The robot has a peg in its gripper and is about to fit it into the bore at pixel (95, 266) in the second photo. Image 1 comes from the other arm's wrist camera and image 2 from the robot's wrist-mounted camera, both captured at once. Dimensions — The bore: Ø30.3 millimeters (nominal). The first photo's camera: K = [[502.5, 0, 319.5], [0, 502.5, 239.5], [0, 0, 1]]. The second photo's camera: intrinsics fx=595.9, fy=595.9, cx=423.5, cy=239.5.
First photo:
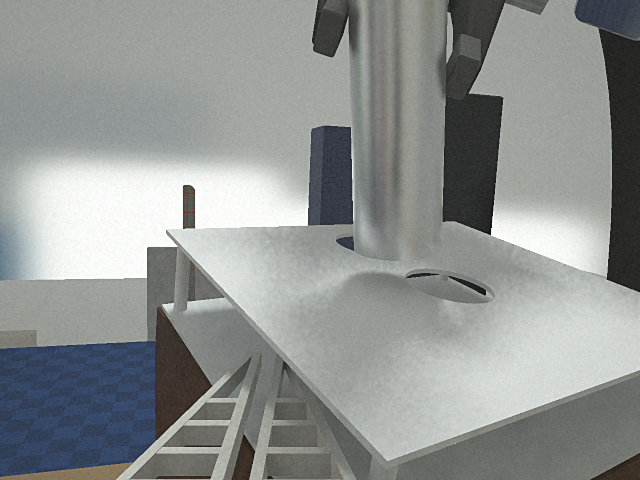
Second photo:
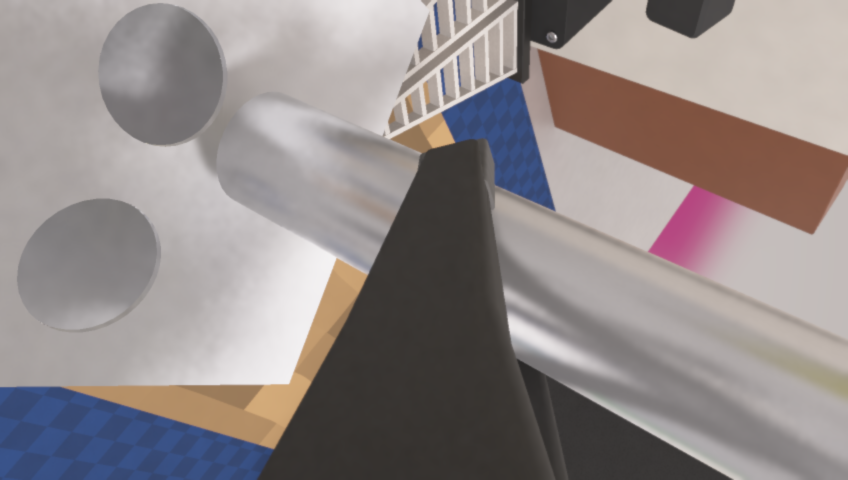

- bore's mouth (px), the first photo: (371, 244)
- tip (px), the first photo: (397, 247)
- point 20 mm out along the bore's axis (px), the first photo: (380, 196)
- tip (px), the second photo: (264, 149)
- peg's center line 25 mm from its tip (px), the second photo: (345, 189)
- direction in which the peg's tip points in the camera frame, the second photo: [-0.82, -0.41, 0.39]
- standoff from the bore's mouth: 12.3 mm
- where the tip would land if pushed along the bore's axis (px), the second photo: (231, 138)
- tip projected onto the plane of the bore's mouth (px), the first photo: (390, 282)

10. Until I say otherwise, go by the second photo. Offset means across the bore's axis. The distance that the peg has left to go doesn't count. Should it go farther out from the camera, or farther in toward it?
Farther in toward the camera, 17.2 mm.

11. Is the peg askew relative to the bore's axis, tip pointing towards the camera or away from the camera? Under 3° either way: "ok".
towards

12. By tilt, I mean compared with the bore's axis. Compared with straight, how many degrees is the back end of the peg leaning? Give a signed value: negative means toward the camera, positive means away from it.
+9°

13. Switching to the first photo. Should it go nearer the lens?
No
